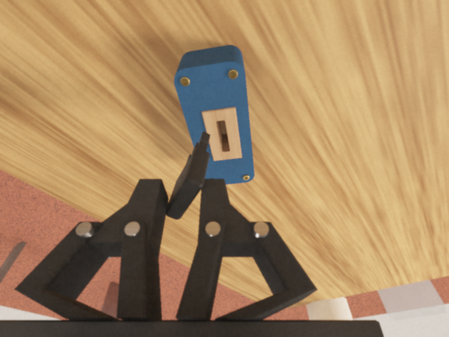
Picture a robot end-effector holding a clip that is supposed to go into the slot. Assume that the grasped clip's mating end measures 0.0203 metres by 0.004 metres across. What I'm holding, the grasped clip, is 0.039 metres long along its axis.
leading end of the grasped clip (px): (199, 146)
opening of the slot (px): (223, 137)
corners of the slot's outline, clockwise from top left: (215, 121), (224, 120), (230, 151), (222, 152)
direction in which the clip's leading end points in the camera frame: [0.08, -0.63, 0.78]
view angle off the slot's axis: 36°
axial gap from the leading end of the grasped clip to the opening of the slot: 10.7 mm
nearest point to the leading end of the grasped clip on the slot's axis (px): (223, 149)
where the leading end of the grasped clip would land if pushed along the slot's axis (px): (200, 133)
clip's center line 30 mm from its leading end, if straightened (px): (193, 191)

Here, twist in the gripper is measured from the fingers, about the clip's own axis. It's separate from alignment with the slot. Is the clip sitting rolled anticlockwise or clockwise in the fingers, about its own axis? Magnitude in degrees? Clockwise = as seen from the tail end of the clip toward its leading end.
clockwise, 29°

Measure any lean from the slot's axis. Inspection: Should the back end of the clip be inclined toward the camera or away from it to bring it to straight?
The back end should be inclined 5° away from the camera.

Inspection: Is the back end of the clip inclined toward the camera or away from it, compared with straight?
The back end is inclined 5° toward the camera.

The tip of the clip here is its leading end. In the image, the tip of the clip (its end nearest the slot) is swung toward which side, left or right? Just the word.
right

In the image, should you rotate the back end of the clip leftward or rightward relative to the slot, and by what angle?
Rightward, 5°

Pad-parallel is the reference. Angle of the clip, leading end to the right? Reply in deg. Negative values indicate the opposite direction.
5

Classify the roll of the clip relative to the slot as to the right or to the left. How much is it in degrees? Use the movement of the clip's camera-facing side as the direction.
right, 37°

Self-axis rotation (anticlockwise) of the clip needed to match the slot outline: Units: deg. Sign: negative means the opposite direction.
37

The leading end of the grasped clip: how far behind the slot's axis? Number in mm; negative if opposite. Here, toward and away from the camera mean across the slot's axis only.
-1.1
